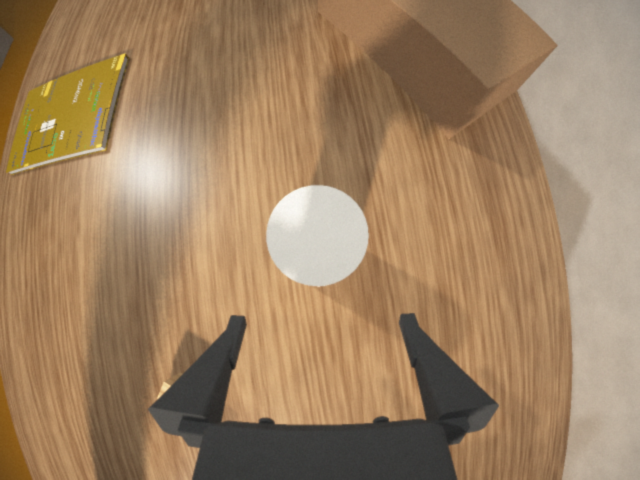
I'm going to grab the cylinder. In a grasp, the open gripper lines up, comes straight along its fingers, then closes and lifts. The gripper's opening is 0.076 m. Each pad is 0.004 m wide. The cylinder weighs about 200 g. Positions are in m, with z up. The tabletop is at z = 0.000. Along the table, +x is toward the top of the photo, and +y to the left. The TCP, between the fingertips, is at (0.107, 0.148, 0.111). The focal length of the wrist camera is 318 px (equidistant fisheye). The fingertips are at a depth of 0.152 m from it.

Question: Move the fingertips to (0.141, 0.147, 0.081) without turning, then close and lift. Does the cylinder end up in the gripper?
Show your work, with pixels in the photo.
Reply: Open fingertips: (261, 257) and (388, 256)
Their height above the table: 0.081 m
Way in: clear.
The fingers overlap it by 0.032 m from their tips.
Width at the pads: 0.046 m
Once gripped, the pads press on it about 15° from head-on.
Weight: about 200 g
Center of mass: (318, 249)
The pads can hold that.
Answer: Yes.

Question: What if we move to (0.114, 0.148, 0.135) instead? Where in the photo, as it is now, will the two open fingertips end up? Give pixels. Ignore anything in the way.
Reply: (232, 308) and (410, 306)

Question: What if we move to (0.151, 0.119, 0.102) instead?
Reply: (304, 236) and (442, 234)

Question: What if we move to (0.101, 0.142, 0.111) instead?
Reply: (257, 331) and (409, 329)

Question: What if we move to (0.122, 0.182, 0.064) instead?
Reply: (214, 288) and (328, 289)

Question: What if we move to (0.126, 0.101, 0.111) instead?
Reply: (340, 282) and (481, 276)

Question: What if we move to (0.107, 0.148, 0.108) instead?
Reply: (247, 319) and (397, 317)

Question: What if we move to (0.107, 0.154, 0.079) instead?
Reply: (248, 314) and (375, 313)

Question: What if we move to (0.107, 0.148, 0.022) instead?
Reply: (273, 308) and (371, 307)
